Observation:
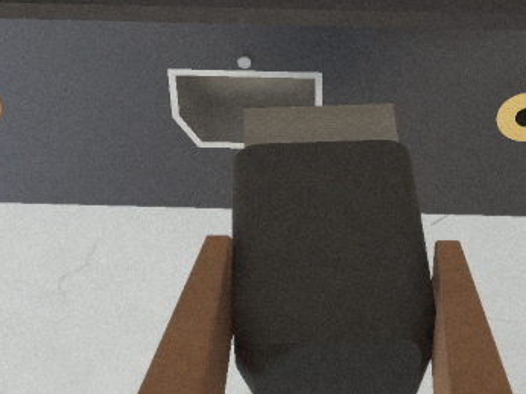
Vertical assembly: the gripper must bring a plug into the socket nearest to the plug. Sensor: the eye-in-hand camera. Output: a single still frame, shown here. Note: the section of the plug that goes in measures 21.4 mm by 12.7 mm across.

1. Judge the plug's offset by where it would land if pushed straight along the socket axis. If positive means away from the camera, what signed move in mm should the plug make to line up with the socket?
+6 mm

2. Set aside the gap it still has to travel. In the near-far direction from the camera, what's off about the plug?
It's too near the camera.

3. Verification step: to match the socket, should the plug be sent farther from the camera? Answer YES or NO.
YES

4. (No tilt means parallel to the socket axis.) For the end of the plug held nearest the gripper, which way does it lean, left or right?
right

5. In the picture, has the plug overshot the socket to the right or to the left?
It has overshot to the right.

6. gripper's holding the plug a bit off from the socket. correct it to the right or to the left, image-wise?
to the left
